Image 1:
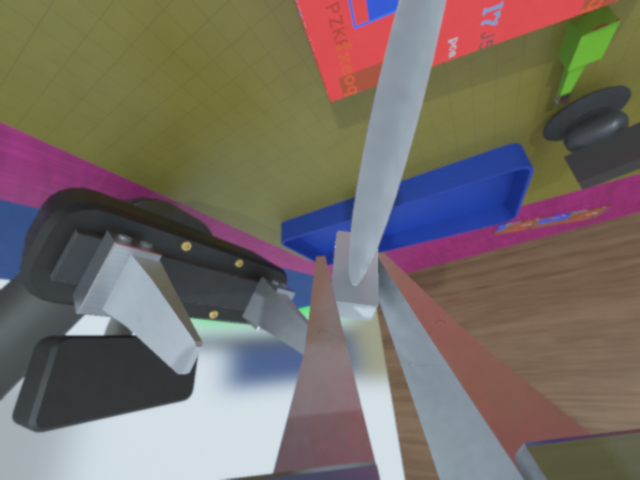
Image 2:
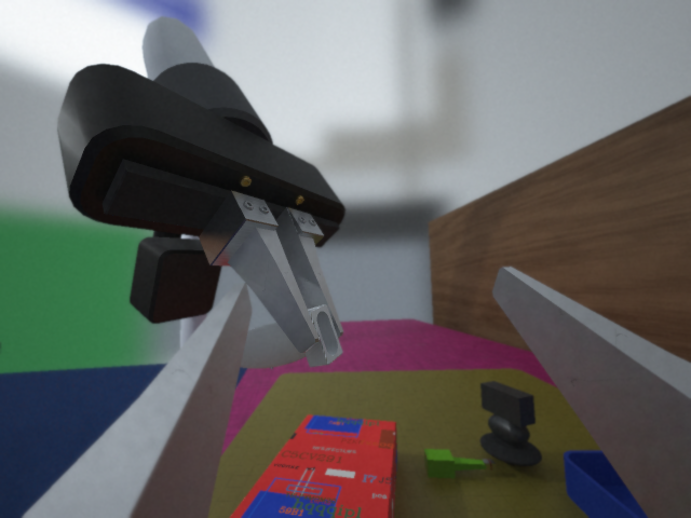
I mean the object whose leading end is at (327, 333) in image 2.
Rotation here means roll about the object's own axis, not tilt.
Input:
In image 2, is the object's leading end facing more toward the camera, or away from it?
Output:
Toward
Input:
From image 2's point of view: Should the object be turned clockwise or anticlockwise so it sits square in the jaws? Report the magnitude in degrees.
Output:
12° clockwise
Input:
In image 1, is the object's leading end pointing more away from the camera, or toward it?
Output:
Away
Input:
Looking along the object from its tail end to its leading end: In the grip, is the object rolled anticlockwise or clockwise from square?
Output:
Clockwise
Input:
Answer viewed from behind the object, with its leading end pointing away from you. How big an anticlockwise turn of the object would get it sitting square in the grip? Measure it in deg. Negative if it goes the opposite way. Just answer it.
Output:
+12
